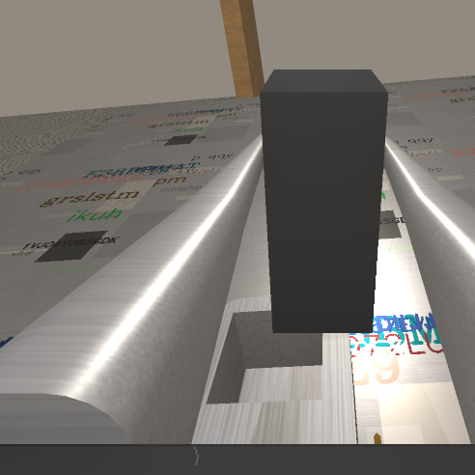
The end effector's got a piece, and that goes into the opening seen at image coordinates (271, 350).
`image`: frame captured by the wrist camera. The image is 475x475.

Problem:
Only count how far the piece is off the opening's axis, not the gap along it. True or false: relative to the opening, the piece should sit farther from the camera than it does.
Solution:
False

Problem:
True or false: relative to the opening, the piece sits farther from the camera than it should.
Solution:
True

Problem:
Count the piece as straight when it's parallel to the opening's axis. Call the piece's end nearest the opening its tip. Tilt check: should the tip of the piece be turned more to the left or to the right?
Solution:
right

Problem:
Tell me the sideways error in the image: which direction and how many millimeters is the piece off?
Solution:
Right, 25 mm

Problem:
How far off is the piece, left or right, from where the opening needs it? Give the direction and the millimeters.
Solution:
25 mm right

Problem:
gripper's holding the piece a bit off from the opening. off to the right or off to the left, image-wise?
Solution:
to the right
